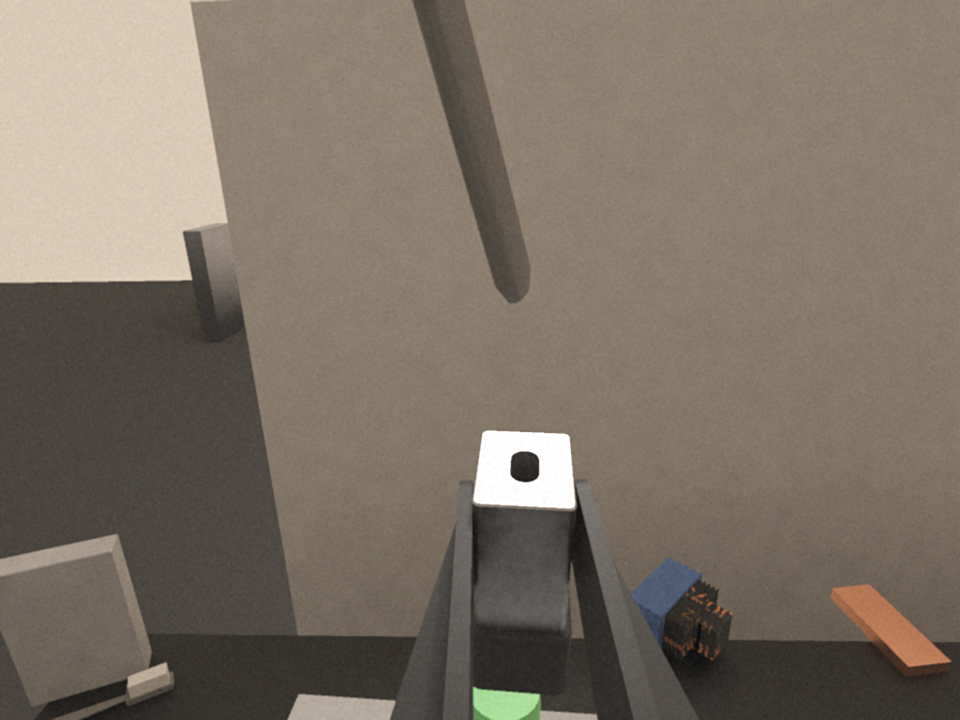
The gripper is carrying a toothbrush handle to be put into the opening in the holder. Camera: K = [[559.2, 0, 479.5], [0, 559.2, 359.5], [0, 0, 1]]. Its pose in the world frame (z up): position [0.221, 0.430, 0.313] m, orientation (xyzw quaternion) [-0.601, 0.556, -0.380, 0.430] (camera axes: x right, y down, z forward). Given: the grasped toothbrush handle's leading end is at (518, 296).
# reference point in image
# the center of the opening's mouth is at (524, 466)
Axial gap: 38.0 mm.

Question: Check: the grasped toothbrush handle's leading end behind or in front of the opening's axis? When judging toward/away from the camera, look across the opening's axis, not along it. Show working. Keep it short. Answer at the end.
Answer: Leading end at (518, 296), opening at (524, 466)
Gap along the axis ≈ 38.0 mm
Pushed straight in, it lands at (514, 468)
Its miss has a component of 3.3 px toward the viewer
Scale that way ≈ 3.07 px/mm
Offset = 3.3 / 3.07 = 1.1 mm
=> In front
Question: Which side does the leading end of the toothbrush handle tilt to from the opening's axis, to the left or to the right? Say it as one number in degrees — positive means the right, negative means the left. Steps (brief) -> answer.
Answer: Leading end at (518, 296)
30 mm back along its center line: (470, 117)
If it were straight, that would be at (522, 107)
The difference has a component of 51.2 px to the left
At about 6.73 px/mm, that's 51.2 / 6.73 = 7.6 mm
Its rear end leans asin(7.6 / 30) = 15° that way, so its leading end points to the right
=> 15
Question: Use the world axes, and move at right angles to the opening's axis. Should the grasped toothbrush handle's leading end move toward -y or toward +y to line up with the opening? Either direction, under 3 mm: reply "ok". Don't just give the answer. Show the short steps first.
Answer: Move to the right ≈ 2.1 mm, along [0.01, -1.00, -0.02]
Move away from the viewer ≈ 1.1 mm, along [0.99, 0.01, 0.13]
y: 2.1 × -1.0 + 1.1 × 0.01 = -2.1 mm
=> ok
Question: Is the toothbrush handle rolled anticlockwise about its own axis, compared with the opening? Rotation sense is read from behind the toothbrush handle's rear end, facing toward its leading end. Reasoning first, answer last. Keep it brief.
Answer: Across its leading end, its midline runs from (512, 295) to (524, 296)
Matched to the opening, that would run from (511, 297) to (525, 294)
So it's rolled about 27° clockwise
=> No
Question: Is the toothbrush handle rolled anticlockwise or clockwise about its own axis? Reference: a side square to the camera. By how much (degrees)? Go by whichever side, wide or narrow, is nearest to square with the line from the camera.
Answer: Clockwise, 35 deg
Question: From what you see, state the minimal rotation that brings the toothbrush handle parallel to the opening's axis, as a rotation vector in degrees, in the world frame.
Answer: [15, 5, 2]
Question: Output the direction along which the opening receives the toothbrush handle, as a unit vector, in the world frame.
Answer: [0.13, 0.02, -0.99]
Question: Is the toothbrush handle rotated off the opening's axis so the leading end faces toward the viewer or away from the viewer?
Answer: Away
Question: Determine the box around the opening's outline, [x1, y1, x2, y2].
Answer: [509, 450, 540, 482]
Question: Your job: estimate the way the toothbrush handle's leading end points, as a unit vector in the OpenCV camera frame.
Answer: [0.27, 0.82, 0.51]
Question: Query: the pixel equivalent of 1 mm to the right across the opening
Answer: 4.8
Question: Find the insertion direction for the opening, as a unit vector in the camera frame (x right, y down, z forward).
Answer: [0.01, 0.88, 0.47]
